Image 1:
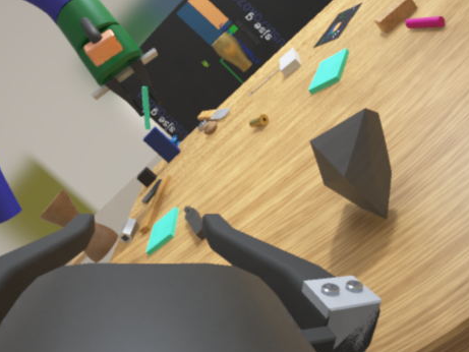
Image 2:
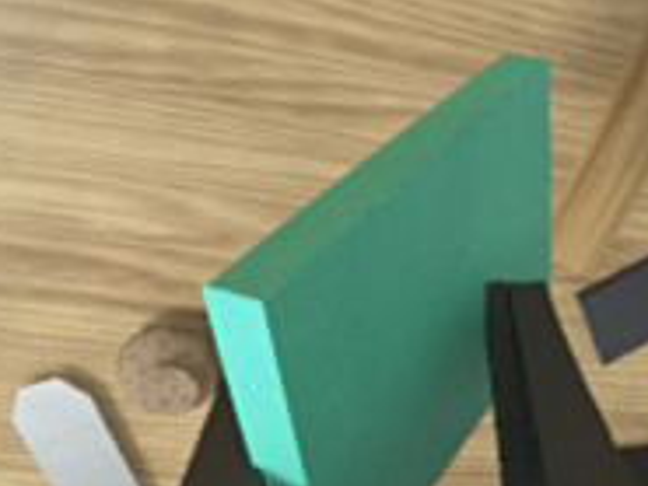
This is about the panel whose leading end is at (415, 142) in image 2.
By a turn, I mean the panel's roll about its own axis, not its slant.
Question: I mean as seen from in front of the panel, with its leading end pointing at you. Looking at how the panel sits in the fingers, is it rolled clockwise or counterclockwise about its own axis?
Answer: clockwise
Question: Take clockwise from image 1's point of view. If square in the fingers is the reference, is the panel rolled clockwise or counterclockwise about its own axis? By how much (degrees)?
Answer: 32 degrees clockwise
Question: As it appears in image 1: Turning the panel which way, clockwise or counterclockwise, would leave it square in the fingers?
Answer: counterclockwise
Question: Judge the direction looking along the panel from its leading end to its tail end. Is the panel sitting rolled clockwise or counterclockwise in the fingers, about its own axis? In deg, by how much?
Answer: 32 degrees clockwise
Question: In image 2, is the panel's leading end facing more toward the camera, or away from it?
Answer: toward
